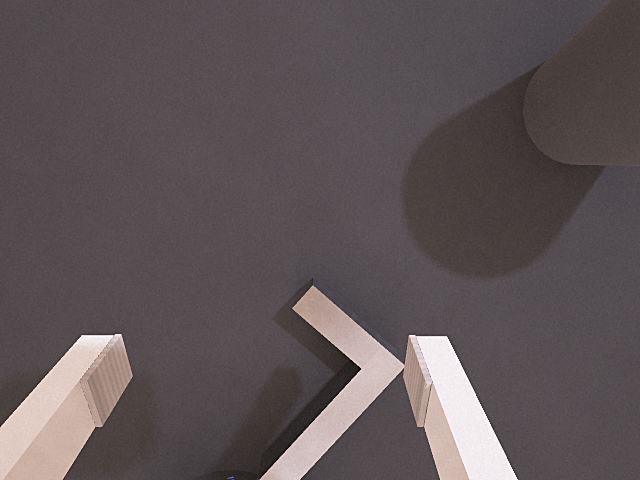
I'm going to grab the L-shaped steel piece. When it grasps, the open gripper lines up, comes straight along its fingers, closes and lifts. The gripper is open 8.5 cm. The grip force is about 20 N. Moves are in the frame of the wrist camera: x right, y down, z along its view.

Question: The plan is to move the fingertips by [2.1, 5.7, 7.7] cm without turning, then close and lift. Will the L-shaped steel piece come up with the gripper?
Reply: Yes

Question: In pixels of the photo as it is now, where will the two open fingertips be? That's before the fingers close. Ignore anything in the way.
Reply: [247, 418] and [411, 418]

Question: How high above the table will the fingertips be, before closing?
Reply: 1.0 cm

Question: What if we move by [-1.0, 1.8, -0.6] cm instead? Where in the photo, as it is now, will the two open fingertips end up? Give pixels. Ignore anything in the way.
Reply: [79, 423] and [374, 423]

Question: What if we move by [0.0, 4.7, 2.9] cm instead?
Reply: [167, 454] and [388, 454]

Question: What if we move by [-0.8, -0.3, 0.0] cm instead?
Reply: [101, 344] and [379, 345]

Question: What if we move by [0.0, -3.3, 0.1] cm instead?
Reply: [129, 248] and [405, 250]

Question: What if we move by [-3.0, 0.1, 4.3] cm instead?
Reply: [110, 325] and [311, 325]

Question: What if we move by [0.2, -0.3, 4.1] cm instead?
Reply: [183, 317] and [386, 318]

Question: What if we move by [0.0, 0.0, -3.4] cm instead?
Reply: [45, 404] and [442, 404]
